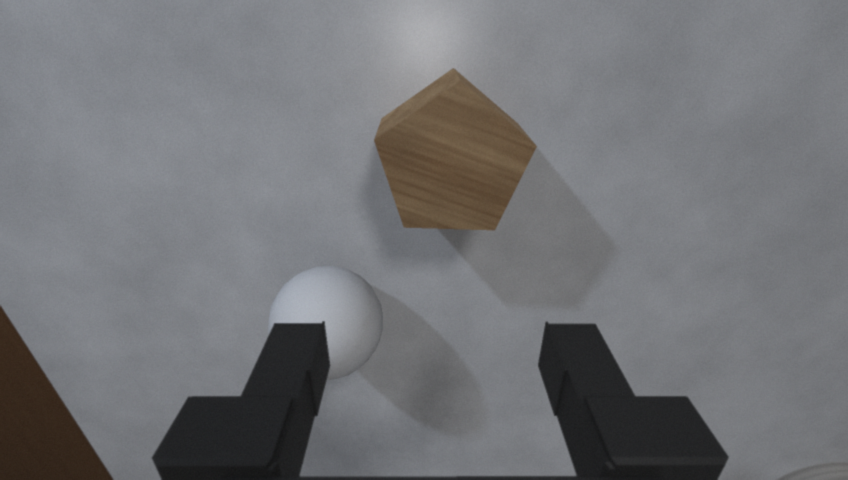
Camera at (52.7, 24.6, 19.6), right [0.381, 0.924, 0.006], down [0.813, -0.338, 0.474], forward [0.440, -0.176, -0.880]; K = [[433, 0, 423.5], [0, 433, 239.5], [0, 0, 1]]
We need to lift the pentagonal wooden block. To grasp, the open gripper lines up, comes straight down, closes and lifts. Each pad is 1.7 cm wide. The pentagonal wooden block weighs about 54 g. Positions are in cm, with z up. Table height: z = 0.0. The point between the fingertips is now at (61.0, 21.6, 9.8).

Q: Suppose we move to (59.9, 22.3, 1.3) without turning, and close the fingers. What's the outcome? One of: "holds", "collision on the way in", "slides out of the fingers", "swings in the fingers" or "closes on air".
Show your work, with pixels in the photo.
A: Open fingertips: (365, 193) and (504, 194)
Their height above the table: 1.3 cm
Way in: clear.
The fingers overlap it by 2.3 cm from their tips.
Width at the pads: 4.5 cm
Once gripped, the pads press on it about 20° from head-on.
Weight: about 54 g
Center of mass: (451, 154), 2.2 cm horizontally from the middle of where it's gripped
The pads can hold that.
Answer: holds

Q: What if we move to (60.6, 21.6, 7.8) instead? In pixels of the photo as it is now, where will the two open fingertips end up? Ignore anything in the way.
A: (334, 295) and (524, 296)

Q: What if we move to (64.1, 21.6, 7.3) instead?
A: (381, 356) and (547, 356)

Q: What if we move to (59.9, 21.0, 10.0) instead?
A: (288, 328) and (511, 329)

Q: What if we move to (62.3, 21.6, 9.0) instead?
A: (352, 355) and (545, 355)
